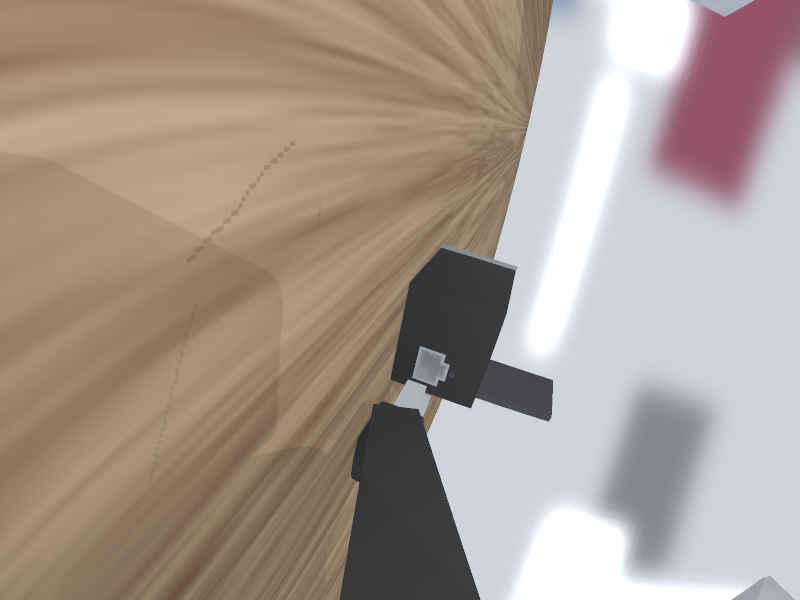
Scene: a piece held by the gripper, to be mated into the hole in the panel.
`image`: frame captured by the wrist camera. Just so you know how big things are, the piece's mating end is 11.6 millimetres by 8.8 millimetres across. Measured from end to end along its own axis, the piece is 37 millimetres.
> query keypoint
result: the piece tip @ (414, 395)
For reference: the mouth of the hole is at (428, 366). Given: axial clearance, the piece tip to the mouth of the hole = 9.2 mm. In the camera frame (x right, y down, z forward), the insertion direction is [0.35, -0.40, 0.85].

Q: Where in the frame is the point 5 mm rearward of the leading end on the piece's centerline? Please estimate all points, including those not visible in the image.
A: (409, 404)
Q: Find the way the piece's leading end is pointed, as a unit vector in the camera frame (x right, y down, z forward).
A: [0.34, -0.39, 0.86]
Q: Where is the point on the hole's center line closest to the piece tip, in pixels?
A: (420, 382)
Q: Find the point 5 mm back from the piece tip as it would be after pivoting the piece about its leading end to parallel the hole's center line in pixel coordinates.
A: (409, 404)
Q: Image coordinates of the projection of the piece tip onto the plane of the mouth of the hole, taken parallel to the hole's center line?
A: (422, 379)
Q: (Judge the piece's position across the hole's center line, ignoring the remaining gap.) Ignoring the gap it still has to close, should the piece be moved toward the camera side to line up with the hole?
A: Yes
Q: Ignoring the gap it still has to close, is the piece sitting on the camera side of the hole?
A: No
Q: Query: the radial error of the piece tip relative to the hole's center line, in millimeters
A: 6.4
